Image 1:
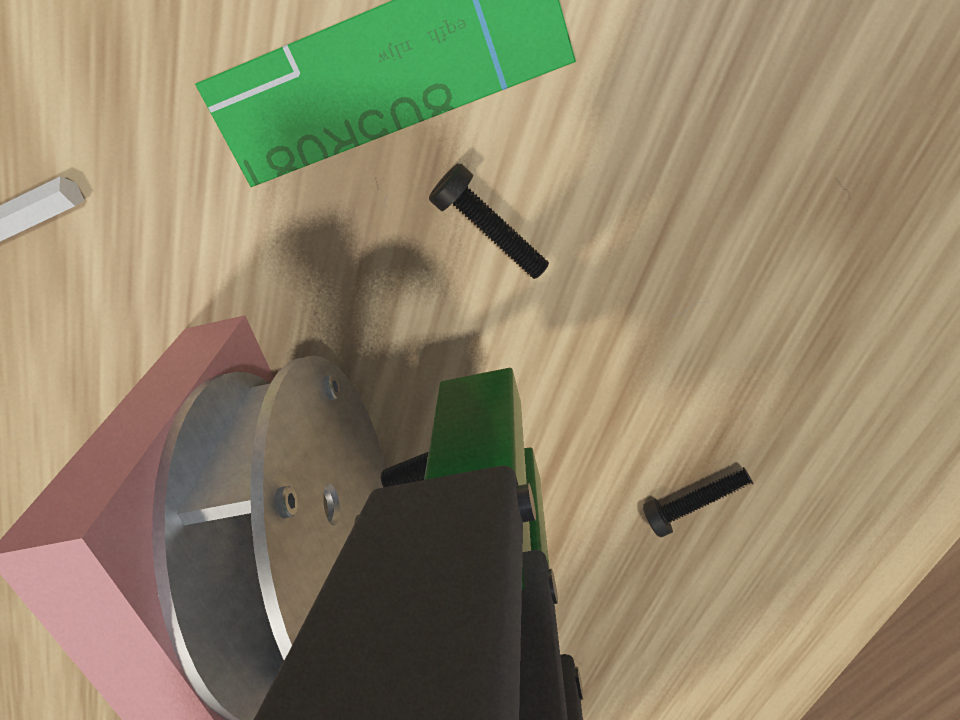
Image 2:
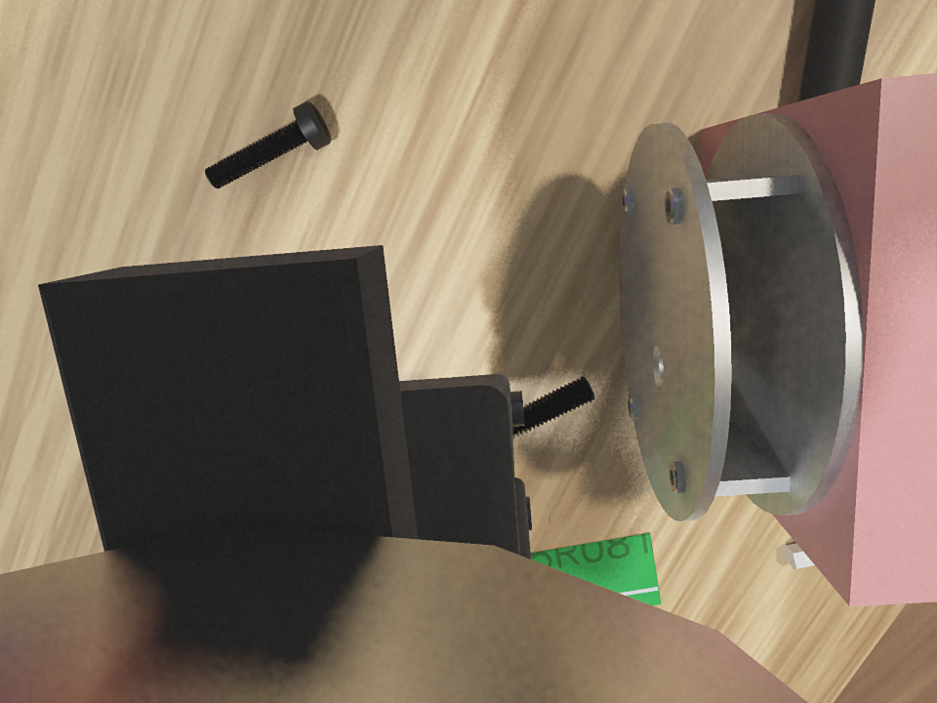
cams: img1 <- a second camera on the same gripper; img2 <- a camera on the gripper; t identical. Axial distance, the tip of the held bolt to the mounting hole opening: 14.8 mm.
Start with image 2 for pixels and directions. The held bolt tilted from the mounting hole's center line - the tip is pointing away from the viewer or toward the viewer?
away
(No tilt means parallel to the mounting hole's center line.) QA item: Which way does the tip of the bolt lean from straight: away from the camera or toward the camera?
The tip leans 4.9° away from the camera.
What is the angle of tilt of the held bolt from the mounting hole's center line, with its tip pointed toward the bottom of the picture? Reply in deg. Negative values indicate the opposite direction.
-21.6
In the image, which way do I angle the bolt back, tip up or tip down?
Tip down
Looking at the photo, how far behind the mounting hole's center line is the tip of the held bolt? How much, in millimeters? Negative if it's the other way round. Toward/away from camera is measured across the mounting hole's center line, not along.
+1.1
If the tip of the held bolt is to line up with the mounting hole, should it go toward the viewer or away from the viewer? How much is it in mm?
1.1 mm toward
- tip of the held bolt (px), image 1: [388, 481]
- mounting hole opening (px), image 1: [331, 504]
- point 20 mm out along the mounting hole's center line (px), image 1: [415, 489]
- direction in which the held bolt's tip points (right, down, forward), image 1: [-0.83, 0.37, 0.42]
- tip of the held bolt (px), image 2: [588, 387]
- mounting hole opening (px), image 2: [657, 367]
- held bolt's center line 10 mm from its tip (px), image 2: [547, 408]
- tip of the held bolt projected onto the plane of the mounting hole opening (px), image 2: [658, 382]
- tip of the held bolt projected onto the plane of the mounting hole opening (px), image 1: [326, 492]
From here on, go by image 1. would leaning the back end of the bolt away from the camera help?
yes
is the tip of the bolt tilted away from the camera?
yes
